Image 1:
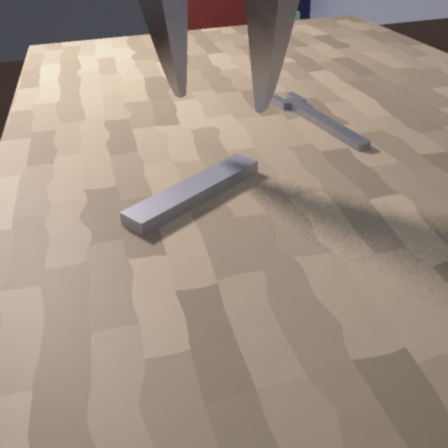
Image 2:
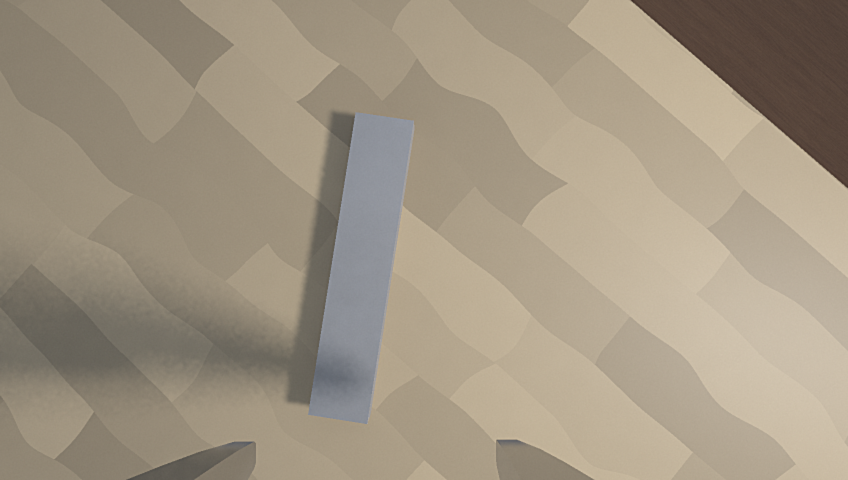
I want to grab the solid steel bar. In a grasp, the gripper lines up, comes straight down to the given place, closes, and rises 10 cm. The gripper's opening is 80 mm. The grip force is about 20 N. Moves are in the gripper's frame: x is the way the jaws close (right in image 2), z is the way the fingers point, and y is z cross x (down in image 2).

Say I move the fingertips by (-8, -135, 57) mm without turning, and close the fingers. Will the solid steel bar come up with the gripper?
No.
